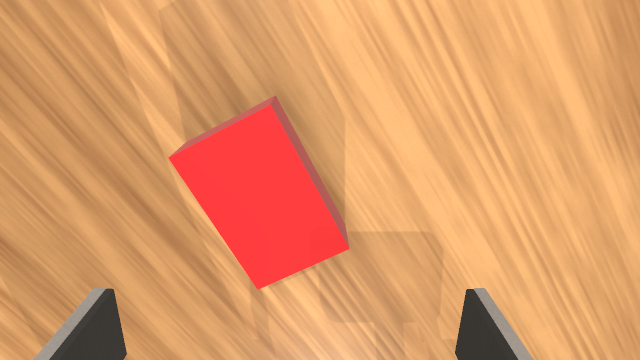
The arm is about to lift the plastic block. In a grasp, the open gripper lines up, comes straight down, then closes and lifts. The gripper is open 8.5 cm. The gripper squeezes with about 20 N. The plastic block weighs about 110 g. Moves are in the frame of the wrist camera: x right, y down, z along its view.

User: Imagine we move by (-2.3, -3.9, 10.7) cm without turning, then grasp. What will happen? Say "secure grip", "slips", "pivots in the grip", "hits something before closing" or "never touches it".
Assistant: secure grip
